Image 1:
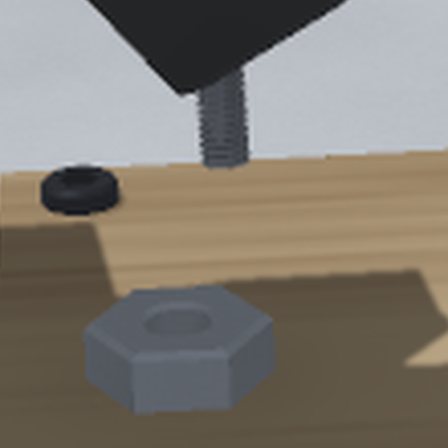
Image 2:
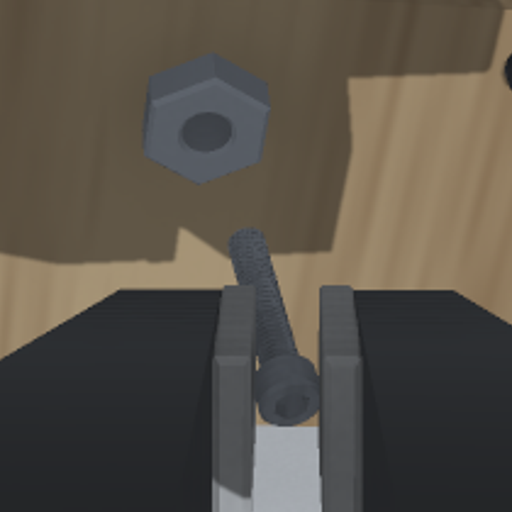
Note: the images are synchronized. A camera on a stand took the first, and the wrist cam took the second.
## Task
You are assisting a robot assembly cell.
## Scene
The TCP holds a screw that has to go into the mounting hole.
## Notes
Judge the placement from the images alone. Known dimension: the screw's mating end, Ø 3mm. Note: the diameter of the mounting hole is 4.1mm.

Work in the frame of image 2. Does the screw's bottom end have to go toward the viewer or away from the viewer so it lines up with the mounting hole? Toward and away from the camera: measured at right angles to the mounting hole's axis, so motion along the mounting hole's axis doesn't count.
Toward
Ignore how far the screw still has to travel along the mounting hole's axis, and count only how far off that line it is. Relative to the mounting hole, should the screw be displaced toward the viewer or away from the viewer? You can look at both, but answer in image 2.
Toward the viewer
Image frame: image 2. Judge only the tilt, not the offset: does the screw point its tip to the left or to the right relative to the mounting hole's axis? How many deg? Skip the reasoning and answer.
6 degrees left
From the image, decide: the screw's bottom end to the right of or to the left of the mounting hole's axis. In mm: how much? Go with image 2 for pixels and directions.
2.2 mm right
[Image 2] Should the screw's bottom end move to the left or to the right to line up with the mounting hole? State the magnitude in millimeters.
2.2 mm left
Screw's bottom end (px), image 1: [225, 162]
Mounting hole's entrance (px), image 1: [178, 318]
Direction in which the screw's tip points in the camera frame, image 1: [0.06, 0.97, 0.24]
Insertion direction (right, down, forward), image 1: [0.04, 0.94, 0.34]
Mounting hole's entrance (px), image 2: [207, 135]
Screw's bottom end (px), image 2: [245, 241]
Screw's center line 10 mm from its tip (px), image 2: [272, 335]
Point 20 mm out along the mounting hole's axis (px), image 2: [224, 318]
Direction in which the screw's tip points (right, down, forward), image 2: [-0.21, -0.49, 0.85]
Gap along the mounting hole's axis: 8.5 mm
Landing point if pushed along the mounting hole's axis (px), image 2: [237, 168]
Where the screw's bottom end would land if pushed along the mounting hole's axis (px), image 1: [231, 294]
